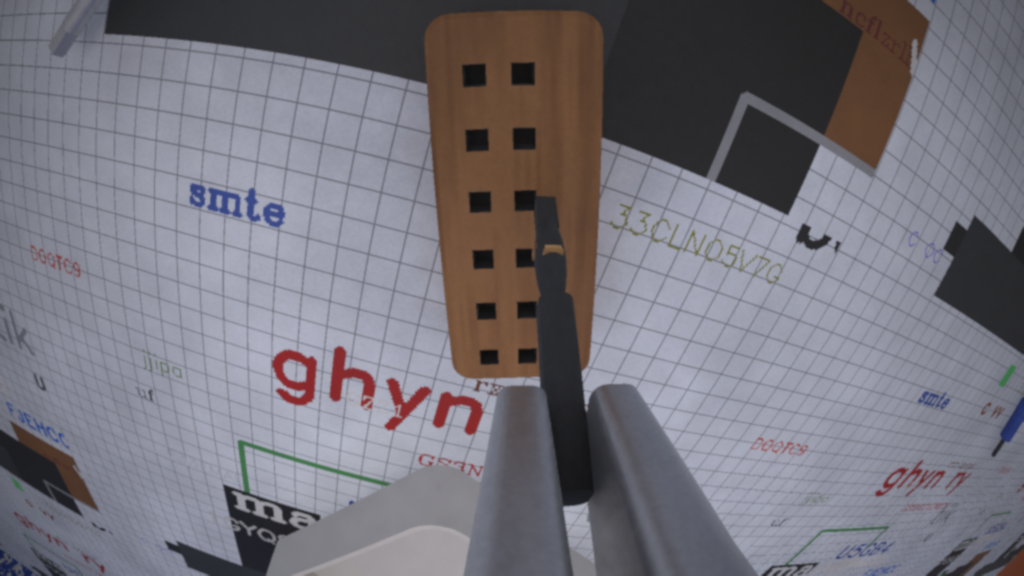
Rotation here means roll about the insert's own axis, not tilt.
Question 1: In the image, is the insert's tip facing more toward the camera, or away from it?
Away
